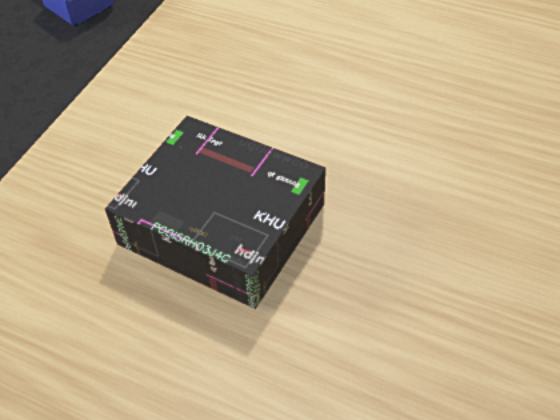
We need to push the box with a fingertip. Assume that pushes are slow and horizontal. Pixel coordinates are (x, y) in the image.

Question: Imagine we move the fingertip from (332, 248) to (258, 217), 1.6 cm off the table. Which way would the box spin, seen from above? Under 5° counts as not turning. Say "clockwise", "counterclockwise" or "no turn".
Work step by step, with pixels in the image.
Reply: In the image, it goes mostly left.
The center of mass is at (219, 206). Projected to the push's height, it's at (218, 200).
The push's line passes through the center of mass.
Pushing left, through the center of mass, slides it with almost no turn.
Answer: no turn
